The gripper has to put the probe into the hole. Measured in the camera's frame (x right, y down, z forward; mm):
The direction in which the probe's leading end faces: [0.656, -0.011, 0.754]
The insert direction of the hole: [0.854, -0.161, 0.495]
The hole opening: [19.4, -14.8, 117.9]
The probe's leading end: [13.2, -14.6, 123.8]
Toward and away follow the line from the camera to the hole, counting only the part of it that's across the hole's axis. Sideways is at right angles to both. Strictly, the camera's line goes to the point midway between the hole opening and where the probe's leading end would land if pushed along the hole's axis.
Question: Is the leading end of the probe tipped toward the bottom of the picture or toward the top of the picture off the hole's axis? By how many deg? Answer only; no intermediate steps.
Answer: down, 9°

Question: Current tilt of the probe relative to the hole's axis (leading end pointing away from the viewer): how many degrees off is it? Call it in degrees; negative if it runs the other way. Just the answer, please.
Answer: 19

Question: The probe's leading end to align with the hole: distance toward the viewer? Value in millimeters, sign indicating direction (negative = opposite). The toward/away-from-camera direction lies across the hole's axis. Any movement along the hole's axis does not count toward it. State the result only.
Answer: 8.2
